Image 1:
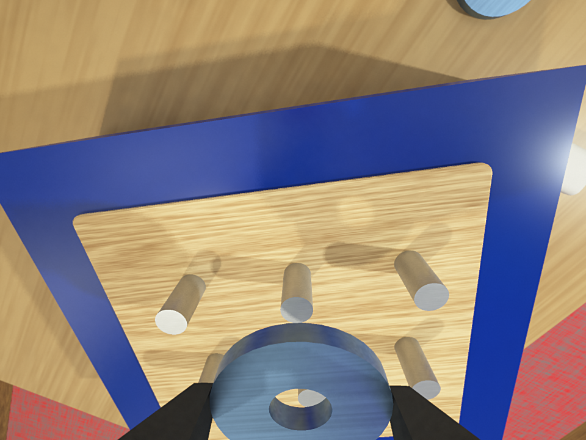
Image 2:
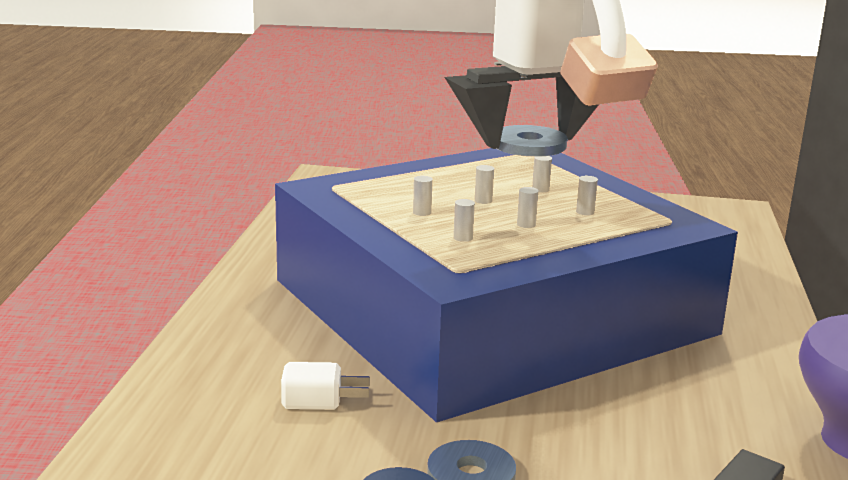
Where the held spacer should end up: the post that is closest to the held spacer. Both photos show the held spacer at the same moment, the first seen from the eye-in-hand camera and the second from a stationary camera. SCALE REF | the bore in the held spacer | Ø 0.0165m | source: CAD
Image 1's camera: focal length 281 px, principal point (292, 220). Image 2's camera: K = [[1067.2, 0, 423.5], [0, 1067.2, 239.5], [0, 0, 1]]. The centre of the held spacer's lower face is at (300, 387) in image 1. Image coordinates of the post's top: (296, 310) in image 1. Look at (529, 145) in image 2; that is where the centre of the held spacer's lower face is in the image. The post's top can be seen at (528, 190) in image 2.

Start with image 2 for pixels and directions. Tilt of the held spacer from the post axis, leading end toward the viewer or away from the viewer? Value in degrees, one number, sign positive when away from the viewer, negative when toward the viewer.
0

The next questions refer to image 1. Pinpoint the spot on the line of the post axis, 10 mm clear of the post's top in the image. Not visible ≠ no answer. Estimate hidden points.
(296, 330)

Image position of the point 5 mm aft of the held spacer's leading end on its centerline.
(300, 405)

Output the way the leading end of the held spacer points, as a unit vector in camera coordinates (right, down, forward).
[0.02, -0.39, 0.92]

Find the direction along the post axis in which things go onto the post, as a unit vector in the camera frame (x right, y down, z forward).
[0.02, -0.39, 0.92]

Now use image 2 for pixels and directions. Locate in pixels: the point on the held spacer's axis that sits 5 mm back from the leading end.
(529, 137)

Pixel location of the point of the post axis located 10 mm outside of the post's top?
(529, 175)

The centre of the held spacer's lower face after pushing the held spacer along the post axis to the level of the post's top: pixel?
(525, 189)

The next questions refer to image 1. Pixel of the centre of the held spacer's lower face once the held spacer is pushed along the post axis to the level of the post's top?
(300, 313)

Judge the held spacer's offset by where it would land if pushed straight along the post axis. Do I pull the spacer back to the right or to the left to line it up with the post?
left

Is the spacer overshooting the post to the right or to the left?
right
